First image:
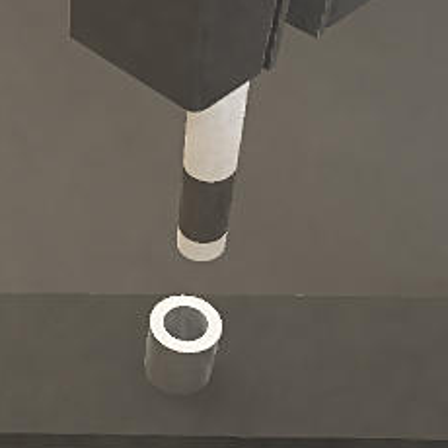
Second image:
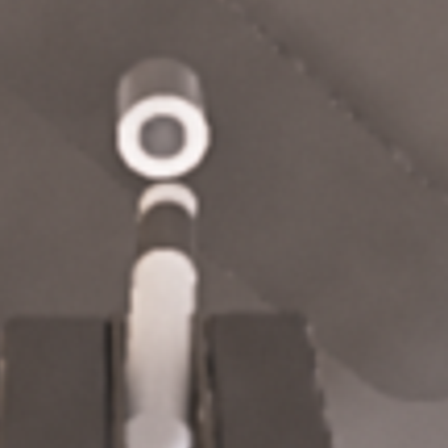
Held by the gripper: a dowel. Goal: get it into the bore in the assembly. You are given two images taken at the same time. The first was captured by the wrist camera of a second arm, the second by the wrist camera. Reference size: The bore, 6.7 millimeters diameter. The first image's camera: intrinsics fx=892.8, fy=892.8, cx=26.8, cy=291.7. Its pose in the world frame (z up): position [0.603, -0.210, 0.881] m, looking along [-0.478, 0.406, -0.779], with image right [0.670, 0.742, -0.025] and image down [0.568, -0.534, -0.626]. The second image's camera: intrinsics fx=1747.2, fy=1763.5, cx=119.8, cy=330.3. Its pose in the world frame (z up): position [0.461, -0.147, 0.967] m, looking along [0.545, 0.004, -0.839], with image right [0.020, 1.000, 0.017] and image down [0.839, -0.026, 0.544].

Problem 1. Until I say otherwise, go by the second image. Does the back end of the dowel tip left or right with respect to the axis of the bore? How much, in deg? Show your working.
Tip at (168, 208)
30 mm back along its center line: (160, 353)
If it were straight, that would be at (180, 356)
The difference has a component of 20.1 px left
At about 10.06 px/mm, that's 20.1 / 10.06 = 2.0 mm
Its back end leans asin(2.0 / 30) = 4° that way, so its tip points right
Answer: left, 4 degrees
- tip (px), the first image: (200, 242)
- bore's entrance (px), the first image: (185, 323)
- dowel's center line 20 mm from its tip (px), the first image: (213, 131)
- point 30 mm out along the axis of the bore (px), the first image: (213, 176)
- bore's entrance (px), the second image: (162, 137)
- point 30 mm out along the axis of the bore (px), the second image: (172, 263)
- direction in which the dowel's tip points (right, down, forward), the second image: [0.05, -0.54, 0.84]
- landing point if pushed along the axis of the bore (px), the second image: (162, 137)
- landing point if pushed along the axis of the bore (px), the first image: (185, 323)
